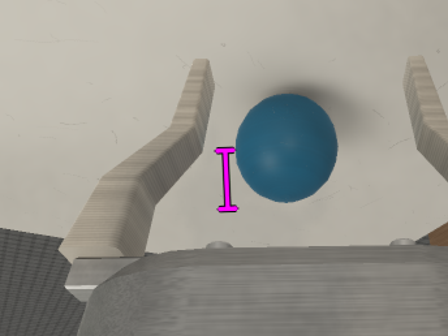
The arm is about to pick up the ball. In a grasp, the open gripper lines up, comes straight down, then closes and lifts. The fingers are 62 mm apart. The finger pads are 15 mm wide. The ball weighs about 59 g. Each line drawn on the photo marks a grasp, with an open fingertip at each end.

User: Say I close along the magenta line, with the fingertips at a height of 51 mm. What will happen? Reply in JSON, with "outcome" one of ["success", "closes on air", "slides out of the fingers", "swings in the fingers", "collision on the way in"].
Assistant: {"outcome": "closes on air"}
